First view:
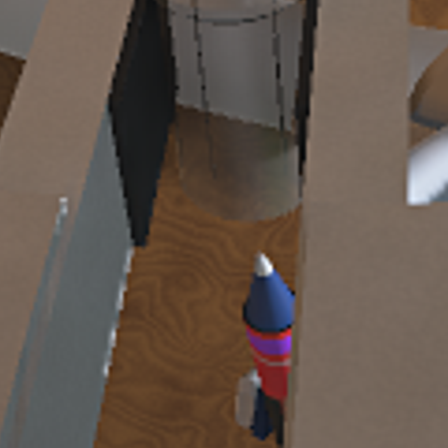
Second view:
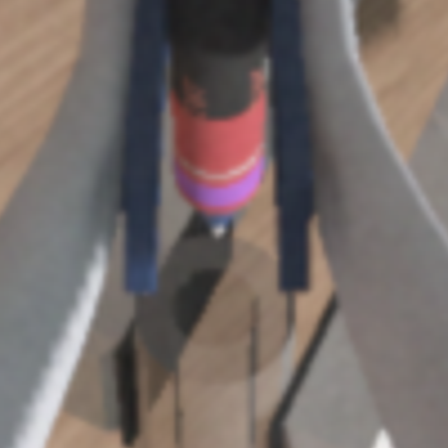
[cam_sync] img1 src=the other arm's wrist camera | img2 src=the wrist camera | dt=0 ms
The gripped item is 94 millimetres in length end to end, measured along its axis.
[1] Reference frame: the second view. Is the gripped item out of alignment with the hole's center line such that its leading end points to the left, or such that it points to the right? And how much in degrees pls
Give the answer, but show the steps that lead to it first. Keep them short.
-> Leading end at [217, 230]
30 mm back along its center line: [217, 94]
If it were straight, that would be at [217, 60]
The difference has a component of 0.0 px to the left
At about 10.15 px/mm, that's 0.0 / 10.15 = 0.0 mm
Its back end leans asin(0.0 / 30) = 0° that way
Answer: 0°
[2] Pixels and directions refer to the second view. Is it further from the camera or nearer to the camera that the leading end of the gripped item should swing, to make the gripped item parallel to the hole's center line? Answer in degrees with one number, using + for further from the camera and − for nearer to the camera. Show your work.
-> If it were straight, the gripped item would be seen about 32° from end-on
It's seen about 25° from end-on
Its back end leans 32 - 25 = 7° nearer to the camera, so its leading end points further from the camera
Answer: -7
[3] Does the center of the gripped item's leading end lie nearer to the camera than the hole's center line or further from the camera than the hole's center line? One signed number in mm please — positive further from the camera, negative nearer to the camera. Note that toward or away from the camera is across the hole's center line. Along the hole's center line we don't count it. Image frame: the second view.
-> 0.0
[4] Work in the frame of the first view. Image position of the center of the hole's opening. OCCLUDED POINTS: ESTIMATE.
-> [249, 173]
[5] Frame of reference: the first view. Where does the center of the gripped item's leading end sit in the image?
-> [259, 254]
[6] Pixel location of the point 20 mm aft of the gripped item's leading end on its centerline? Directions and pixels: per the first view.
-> [277, 332]
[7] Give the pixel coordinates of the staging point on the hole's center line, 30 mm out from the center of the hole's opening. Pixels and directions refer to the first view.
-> [264, 318]
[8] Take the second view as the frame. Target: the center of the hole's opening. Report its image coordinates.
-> [214, 307]
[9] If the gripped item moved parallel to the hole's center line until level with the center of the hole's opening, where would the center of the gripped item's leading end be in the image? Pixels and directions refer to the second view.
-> [217, 307]
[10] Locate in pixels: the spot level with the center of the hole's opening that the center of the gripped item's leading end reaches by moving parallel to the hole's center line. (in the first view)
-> [251, 173]
